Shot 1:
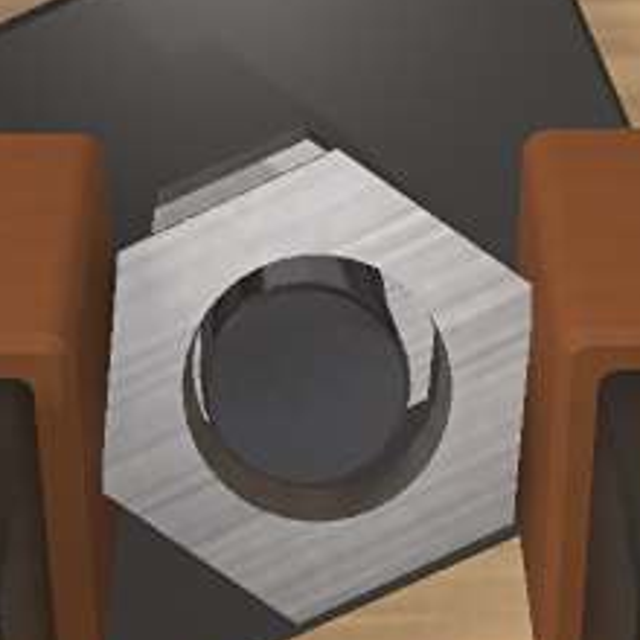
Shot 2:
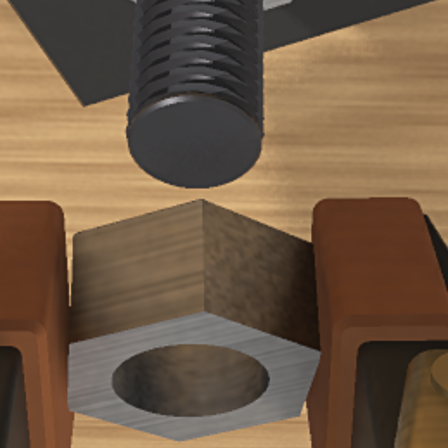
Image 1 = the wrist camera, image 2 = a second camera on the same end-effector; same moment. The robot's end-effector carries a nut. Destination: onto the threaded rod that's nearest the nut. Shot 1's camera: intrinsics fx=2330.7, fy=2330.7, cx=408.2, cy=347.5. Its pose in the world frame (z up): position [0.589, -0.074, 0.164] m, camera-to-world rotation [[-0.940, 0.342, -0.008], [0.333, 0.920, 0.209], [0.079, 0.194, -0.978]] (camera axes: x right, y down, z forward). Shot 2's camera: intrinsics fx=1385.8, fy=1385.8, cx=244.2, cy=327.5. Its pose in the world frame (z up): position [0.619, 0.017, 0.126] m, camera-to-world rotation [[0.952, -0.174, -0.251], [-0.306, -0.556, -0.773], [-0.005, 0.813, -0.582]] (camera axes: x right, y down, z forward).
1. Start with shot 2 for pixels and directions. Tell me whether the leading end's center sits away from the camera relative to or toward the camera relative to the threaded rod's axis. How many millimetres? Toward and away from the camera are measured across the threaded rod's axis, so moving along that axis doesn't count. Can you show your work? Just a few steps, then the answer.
Shot 2: leading end at (189, 272), threaded rod at (194, 146)
Shot 1: leading end at (317, 366), threaded rod at (306, 387)
Let g be the gap along the axis, d the offset away from shot 2's camera, and s the offset to the right in shot 2
s ≈ -0.1 mm
In shot 2 it looks 8.6 mm out along the axis: 0.73 g + 0.68 d = 8.6
In shot 1 it looks -0.8 mm out along the axis: 0.21 g - 0.96 d - 0.18 s = -0.8
Solving: g = 9.1 mm, d = 2.8 mm
Answer: away, 2.8 mm
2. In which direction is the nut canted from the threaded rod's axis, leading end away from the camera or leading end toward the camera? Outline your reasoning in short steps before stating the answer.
Leading end at (189, 272)
10 mm back along its center line: (190, 402)
If it were straight, that would be at (184, 394)
The difference has a component of 8.4 px away from the camera
At about 8.31 px/mm, that's 8.4 / 8.31 = 1.0 mm
Its tail end leans asin(1.0 / 10) = 6° that way, so its leading end points toward the camera
Answer: toward
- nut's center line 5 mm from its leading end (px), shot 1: (317, 379)
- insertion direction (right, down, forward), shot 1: [-0.08, -0.19, 0.98]
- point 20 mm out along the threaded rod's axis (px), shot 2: (186, 381)
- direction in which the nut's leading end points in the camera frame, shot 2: [-0.03, -0.87, 0.50]
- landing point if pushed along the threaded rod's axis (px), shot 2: (192, 173)
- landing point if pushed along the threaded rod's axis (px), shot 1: (309, 326)
